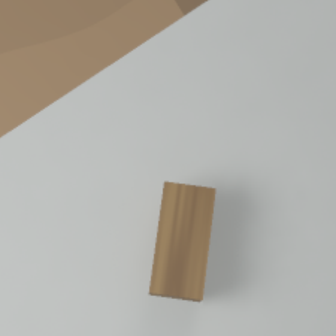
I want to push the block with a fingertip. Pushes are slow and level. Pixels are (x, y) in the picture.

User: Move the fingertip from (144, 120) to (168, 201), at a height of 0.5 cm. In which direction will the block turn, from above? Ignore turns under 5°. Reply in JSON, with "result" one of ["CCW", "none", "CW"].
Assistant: {"result": "none"}
